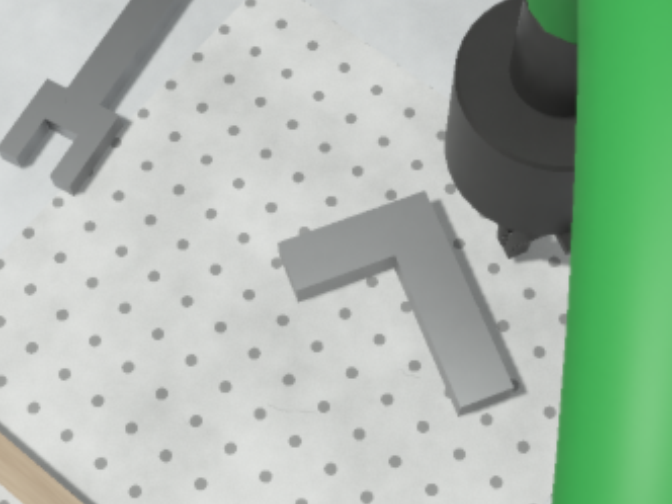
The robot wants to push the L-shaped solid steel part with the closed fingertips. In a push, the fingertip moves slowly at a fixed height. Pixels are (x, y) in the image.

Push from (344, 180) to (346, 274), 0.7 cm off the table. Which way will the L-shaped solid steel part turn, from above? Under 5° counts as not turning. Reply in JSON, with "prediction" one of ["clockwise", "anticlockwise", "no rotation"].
{"prediction": "anticlockwise"}
